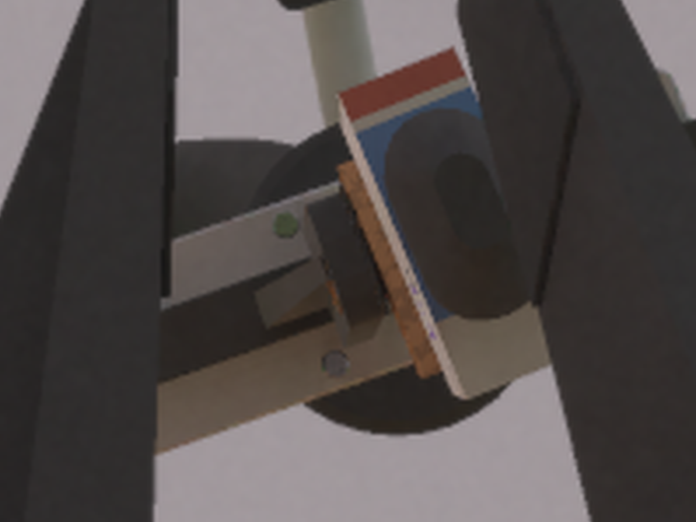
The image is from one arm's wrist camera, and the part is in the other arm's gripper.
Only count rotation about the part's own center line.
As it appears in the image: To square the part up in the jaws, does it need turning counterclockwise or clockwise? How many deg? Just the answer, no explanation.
Clockwise, 2°

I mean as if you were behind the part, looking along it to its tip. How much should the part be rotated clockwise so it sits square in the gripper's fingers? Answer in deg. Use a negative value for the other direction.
-2

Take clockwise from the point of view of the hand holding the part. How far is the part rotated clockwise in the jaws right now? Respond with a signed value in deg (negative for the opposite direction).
2
